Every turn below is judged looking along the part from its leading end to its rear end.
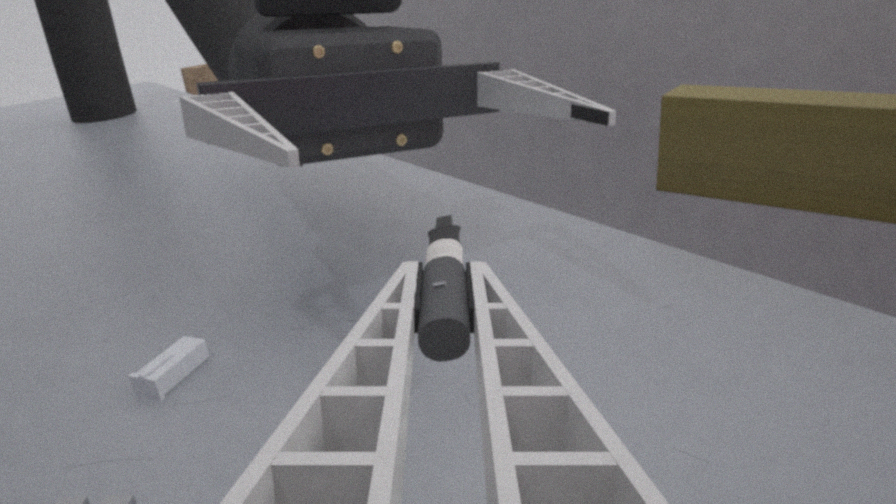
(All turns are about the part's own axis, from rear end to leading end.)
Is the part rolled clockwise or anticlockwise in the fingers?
clockwise
